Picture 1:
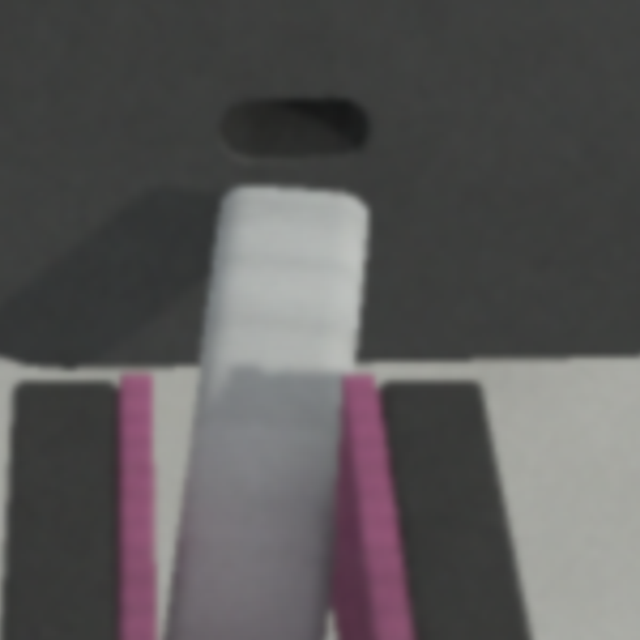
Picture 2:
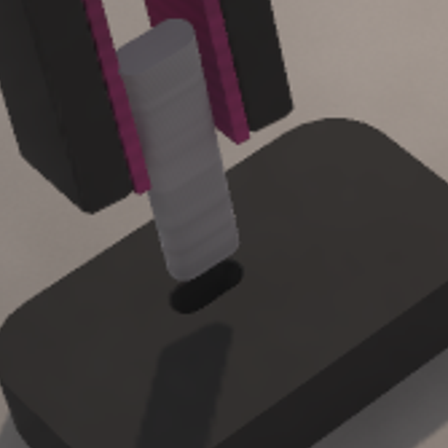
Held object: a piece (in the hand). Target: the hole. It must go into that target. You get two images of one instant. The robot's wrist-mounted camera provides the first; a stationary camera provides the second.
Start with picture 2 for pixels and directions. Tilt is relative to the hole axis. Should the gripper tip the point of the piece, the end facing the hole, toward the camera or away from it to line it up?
Toward the camera
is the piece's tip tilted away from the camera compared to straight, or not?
yes
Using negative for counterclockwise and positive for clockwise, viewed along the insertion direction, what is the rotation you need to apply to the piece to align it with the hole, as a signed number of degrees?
-4.5°
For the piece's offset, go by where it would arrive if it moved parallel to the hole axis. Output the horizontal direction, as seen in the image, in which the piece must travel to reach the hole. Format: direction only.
left
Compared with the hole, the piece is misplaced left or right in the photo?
Right
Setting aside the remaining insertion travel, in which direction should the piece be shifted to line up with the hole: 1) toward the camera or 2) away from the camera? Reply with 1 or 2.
2
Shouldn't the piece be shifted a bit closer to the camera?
No
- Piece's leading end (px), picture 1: (294, 212)
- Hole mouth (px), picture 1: (294, 131)
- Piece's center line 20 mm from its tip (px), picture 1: (269, 428)
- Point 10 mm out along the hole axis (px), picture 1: (292, 214)
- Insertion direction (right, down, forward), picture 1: [0.06, -0.71, 0.70]
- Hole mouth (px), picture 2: (206, 286)
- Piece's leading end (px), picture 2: (203, 254)
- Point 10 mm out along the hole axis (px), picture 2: (193, 237)
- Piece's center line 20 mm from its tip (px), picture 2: (183, 172)
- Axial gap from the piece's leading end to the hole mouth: 7.8 mm
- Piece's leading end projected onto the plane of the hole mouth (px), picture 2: (213, 291)
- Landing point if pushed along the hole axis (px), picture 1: (296, 147)
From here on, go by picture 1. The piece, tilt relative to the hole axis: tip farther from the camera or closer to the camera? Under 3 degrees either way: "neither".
Closer
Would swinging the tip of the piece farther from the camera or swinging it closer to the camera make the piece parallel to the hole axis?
Farther
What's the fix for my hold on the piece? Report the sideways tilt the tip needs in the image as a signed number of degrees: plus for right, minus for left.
-4.0°
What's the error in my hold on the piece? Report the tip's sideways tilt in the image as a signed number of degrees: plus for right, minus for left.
4.0°
